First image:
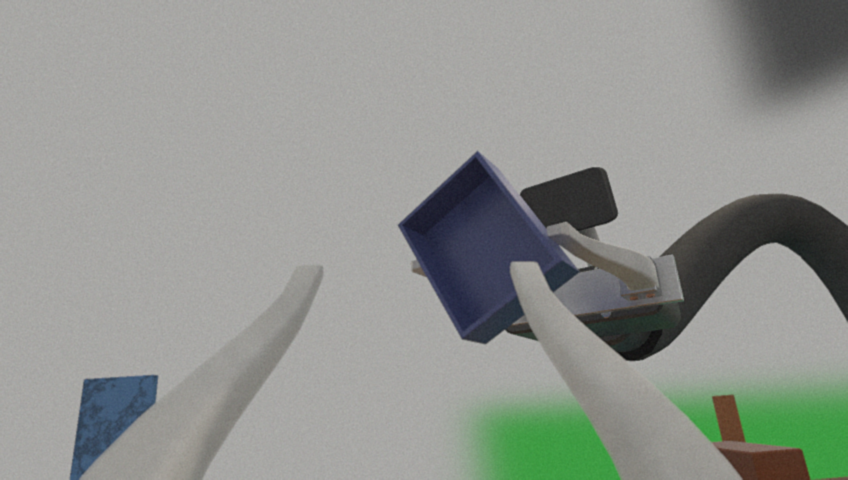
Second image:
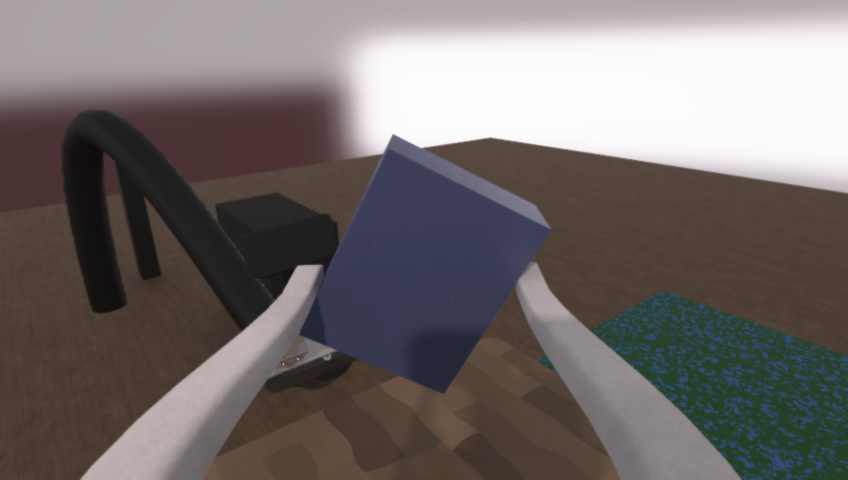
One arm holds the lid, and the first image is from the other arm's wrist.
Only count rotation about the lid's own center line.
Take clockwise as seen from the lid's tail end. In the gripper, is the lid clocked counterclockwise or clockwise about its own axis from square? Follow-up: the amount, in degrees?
28.0° clockwise
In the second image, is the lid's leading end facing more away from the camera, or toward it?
away
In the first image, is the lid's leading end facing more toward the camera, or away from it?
toward
